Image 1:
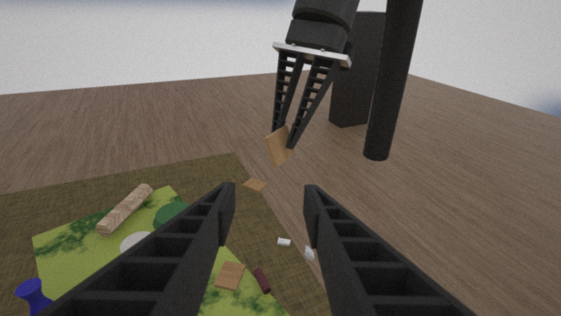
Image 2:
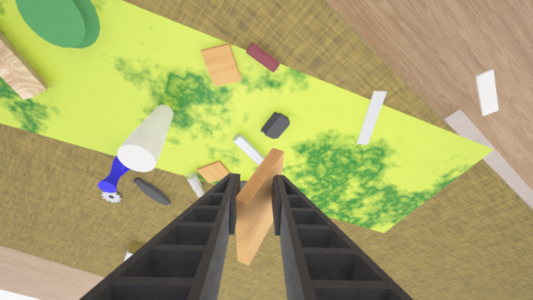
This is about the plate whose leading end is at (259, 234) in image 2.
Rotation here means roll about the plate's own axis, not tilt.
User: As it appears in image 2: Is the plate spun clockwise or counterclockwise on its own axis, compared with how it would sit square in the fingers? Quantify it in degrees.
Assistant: clockwise, 25.6 degrees
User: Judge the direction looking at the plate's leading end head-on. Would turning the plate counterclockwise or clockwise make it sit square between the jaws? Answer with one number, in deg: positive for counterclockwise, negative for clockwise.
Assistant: -25.6
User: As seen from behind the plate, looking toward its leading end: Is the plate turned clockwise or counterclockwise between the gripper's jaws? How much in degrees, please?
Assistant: clockwise, 25.6 degrees
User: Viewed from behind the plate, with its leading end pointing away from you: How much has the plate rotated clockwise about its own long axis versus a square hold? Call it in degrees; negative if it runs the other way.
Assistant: 25.6
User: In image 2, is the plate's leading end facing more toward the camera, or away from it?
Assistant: away
